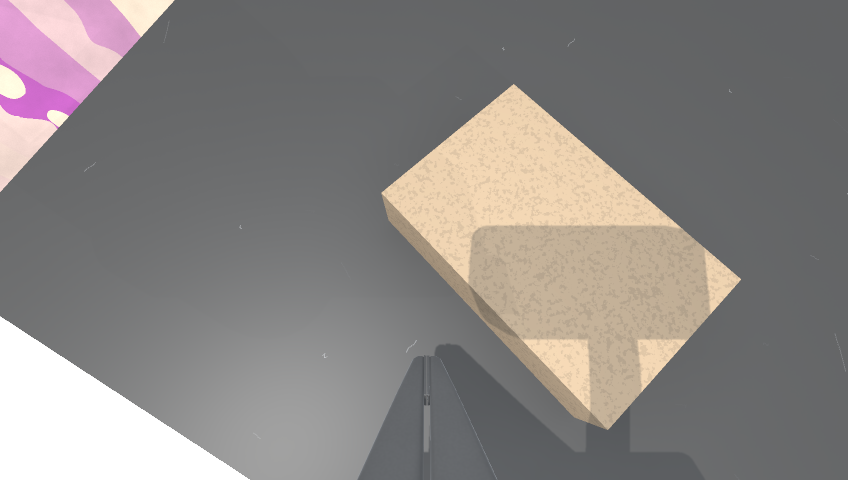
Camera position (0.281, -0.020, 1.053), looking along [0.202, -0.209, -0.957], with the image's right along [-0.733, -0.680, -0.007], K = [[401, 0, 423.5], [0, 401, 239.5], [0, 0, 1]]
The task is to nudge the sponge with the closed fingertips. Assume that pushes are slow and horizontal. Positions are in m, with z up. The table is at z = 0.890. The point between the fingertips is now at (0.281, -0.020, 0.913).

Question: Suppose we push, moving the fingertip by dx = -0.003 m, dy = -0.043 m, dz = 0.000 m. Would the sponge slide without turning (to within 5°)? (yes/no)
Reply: yes

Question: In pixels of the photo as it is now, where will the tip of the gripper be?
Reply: (514, 274)

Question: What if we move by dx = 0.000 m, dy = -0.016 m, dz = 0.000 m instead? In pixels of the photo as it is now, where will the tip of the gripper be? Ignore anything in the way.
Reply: (457, 325)
